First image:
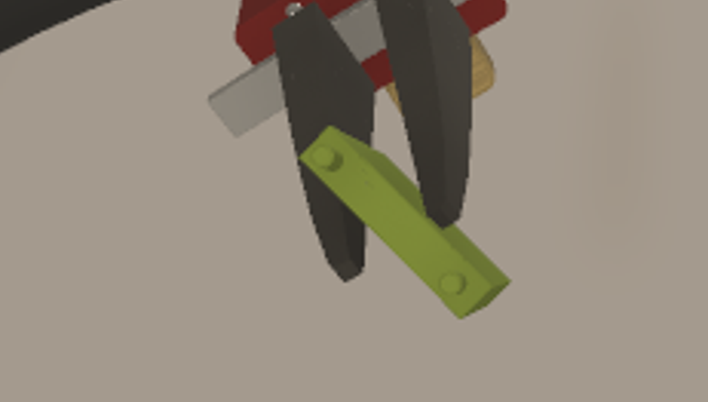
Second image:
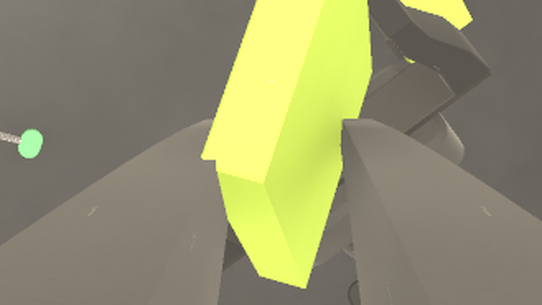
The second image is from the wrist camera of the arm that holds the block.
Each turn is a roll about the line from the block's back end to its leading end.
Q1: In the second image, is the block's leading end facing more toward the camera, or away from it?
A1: Away
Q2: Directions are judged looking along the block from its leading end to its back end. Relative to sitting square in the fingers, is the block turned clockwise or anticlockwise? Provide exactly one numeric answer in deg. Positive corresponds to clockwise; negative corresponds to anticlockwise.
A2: -17.3
